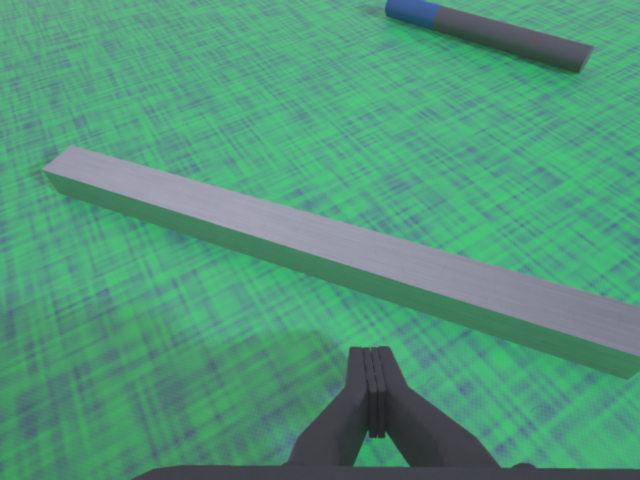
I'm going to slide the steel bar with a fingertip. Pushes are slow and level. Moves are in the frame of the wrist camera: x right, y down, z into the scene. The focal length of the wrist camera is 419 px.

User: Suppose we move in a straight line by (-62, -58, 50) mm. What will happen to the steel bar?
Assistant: It slides, and turns clockwise by about 5° (seen from above).

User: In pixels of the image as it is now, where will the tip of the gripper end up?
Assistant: (215, 202)
